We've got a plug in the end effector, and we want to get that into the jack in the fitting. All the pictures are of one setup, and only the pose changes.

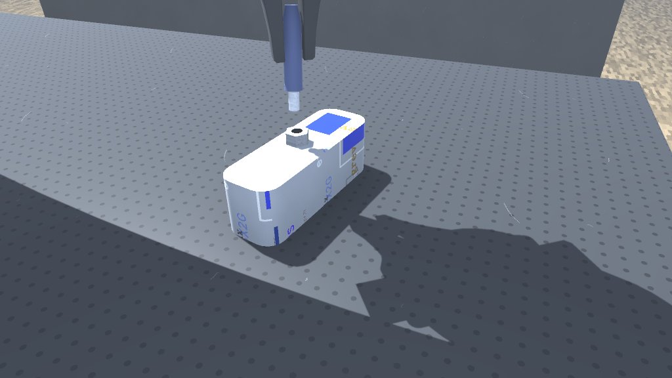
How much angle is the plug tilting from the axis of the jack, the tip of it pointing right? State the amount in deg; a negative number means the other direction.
-2
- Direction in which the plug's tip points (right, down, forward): [-0.01, 0.91, 0.40]

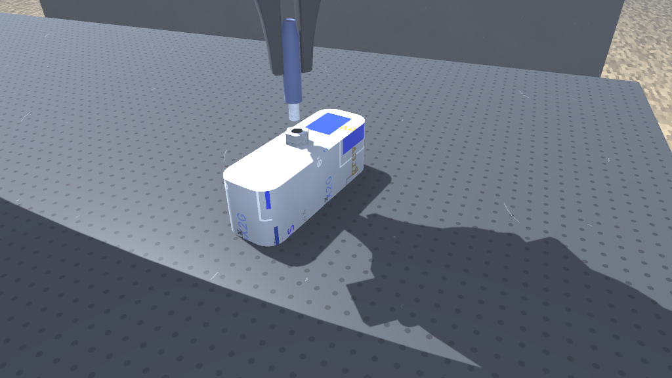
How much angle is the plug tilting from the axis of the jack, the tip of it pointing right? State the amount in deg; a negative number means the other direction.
0
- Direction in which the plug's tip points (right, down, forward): [0.01, 0.84, 0.54]

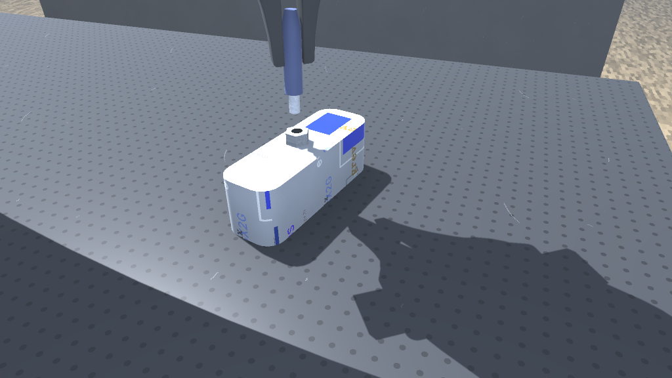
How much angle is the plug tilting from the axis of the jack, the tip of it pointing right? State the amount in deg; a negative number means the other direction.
-1
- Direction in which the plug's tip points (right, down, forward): [0.00, 0.86, 0.51]

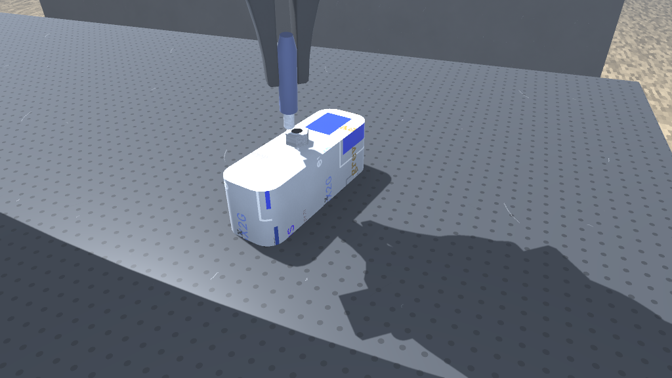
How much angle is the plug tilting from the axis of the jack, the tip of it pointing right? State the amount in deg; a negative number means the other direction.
-2
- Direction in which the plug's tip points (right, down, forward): [-0.04, 0.74, 0.68]

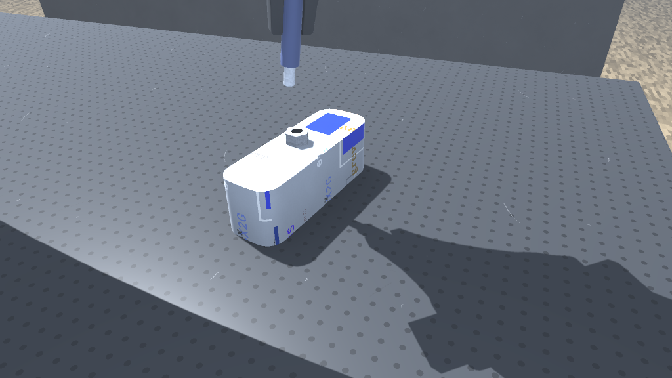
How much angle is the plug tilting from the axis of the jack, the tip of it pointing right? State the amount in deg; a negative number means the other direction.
-6
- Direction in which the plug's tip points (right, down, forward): [-0.10, 0.81, 0.58]

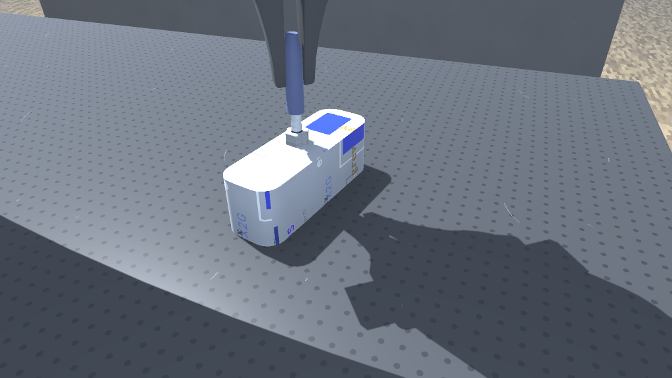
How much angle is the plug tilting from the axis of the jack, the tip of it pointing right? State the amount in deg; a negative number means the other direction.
0
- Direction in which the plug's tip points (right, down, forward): [0.00, 0.84, 0.54]
